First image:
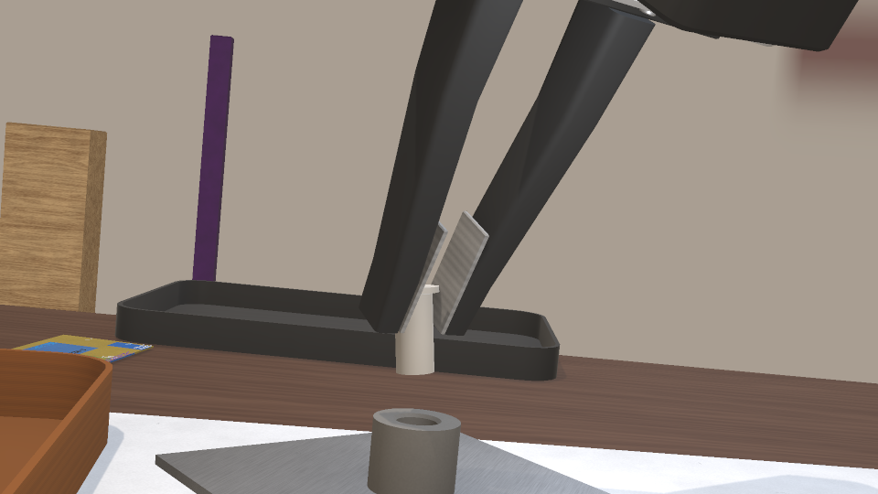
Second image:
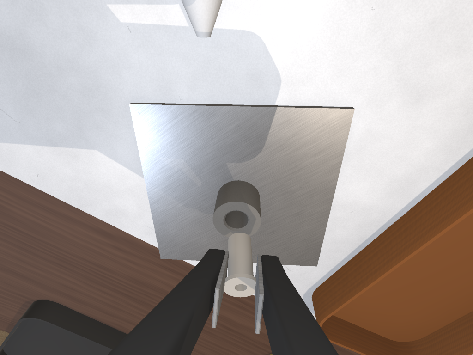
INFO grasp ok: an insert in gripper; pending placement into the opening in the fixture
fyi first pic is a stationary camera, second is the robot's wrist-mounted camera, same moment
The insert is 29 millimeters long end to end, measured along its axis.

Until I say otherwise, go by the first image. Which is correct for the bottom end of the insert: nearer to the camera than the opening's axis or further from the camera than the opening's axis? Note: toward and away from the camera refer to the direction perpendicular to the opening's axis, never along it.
nearer

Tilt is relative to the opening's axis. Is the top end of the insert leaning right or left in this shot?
Left.
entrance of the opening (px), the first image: [417, 419]
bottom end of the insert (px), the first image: [415, 371]
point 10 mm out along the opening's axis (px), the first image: [419, 390]
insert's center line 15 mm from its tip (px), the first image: [414, 327]
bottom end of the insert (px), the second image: [239, 240]
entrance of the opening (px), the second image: [236, 221]
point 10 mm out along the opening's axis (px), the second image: [235, 232]
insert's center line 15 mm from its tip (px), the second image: [240, 262]
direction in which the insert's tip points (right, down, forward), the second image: [-0.01, -0.60, 0.80]
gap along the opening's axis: 16.4 mm
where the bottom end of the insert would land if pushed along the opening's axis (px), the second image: [240, 221]
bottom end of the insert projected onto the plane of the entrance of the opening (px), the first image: [410, 419]
